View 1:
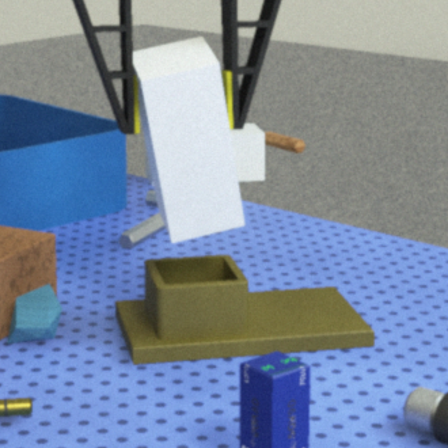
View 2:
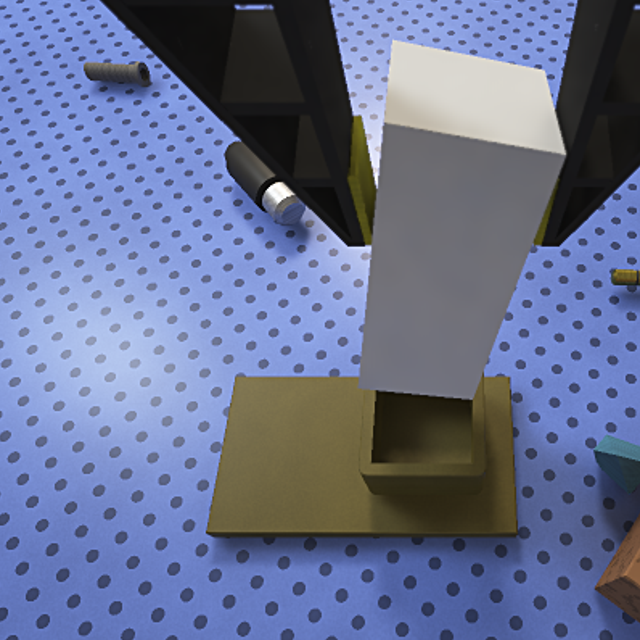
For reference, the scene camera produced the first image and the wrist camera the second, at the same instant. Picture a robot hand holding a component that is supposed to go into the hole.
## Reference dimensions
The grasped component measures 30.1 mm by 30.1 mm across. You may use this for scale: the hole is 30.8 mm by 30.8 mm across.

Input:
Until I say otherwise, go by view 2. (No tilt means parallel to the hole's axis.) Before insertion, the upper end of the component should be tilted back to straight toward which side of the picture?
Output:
Left
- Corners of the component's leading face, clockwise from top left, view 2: [366, 304], [468, 316], [472, 399], [357, 388]
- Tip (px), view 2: [417, 350]
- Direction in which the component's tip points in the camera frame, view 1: [0.16, 0.88, 0.45]
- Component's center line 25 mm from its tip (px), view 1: [191, 163]
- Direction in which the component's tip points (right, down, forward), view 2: [-0.19, 0.59, 0.78]
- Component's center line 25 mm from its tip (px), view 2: [431, 283]
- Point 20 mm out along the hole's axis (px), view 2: [420, 388]
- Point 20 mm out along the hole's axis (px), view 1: [195, 224]
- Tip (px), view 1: [200, 217]
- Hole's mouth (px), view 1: [195, 270]
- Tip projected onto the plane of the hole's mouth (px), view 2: [422, 389]
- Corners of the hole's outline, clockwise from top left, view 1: [153, 261], [223, 256], [239, 279], [165, 284]
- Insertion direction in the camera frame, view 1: [0.01, 0.97, 0.24]
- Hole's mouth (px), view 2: [423, 415]

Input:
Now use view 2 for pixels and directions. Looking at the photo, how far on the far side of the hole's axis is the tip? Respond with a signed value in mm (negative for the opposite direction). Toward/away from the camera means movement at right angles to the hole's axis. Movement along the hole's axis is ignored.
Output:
9.1

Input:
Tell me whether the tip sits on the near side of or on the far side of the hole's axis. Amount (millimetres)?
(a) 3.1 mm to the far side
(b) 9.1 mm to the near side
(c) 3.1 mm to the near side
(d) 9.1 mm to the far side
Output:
d
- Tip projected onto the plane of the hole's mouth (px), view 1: [200, 277]

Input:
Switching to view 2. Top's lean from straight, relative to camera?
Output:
9.9° away from the camera.

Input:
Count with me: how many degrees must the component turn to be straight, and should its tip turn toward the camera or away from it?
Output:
9.9 degrees, away from the camera.

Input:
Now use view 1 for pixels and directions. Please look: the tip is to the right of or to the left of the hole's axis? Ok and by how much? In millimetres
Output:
2.4 mm right
